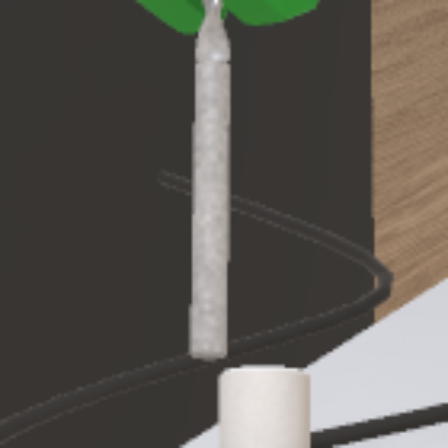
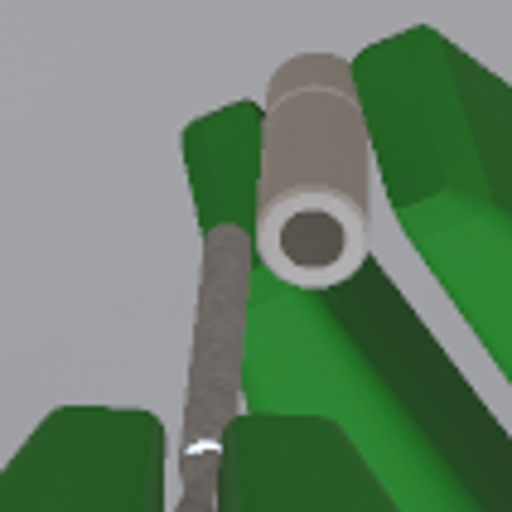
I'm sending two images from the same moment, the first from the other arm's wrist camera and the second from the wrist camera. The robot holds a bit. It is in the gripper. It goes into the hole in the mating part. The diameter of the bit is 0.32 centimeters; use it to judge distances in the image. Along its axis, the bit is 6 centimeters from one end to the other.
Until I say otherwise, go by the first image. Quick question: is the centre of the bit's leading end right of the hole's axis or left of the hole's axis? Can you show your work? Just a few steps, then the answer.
Leading end at [208, 357], hole at [264, 371]
Gap along the axis ≈ 1.6 mm
Pushed straight in, it lands at [208, 375]
Its miss has a component of 56.4 px left
Scale that way ≈ 11.65 px/mm
Offset = 56.4 / 11.65 = 4.8 mm
Final answer: left
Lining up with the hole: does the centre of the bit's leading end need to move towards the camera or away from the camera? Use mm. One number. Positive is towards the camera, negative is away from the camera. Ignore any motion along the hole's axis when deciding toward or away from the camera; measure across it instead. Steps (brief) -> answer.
The first image: leading end at [208, 357], hole at [264, 371]
The second image: leading end at [228, 242], hole at [312, 239]
Let g be the gap along the axis, d the offset away from the first image's camera, and s the offset to the right in the first image
s ≈ -4.8 mm
In the first image it looks 1.2 mm out along the axis: 0.99 g - 0.13 d = 1.2
In the second image it looks 0.4 mm out along the axis: 0.46 g - 0.79 d - 0.41 s = 0.4
Solving: g = 1.6 mm, d = 2.9 mm
Final answer: 2.9
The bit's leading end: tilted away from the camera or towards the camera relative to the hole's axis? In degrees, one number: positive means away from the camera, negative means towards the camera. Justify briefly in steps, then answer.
Leading end at [208, 357]
30 mm back along its center line: [213, 30]
If it were straight, that would be at [213, 30]
The difference has a component of 0.0 px away from the camera
At about 3.58 px/mm, that's 0.0 / 3.58 = 0.0 mm
Its back end leans asin(0.0 / 30) = 0° that way
Final answer: 0
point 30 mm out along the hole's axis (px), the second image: [304, 484]
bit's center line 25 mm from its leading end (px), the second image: [208, 443]
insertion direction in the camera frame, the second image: [0.07, -0.36, 0.93]
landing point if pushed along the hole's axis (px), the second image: [229, 231]
